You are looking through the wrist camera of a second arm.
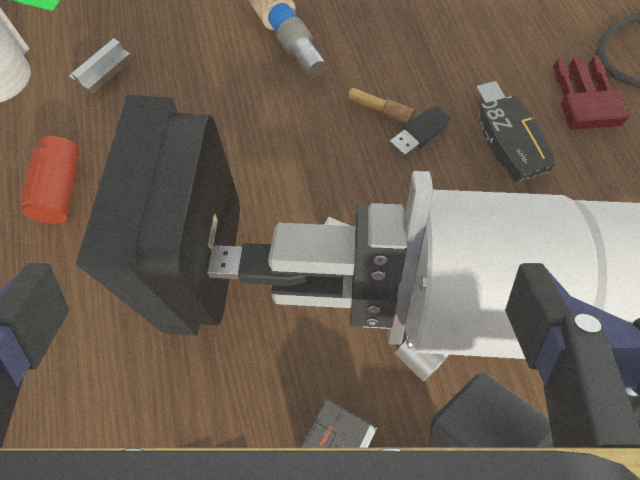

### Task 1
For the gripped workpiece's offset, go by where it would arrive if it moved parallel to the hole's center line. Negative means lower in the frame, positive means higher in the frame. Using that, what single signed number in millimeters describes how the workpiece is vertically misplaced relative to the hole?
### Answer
-11 mm
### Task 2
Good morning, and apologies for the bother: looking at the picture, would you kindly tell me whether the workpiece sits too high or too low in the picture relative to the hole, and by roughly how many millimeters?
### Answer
Too low, by 11 mm
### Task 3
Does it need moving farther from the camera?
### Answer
Yes.
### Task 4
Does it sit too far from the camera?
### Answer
No.
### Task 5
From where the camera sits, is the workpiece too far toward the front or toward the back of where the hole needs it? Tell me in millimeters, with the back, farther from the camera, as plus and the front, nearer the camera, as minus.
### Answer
-5 mm
